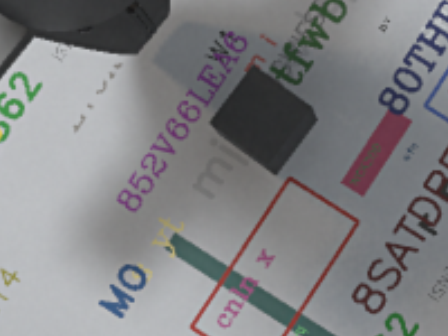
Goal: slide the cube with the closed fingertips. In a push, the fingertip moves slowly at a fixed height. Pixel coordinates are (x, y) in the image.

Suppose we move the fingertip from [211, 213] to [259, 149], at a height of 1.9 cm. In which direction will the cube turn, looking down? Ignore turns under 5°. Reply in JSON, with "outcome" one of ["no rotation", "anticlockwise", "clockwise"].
{"outcome": "anticlockwise"}
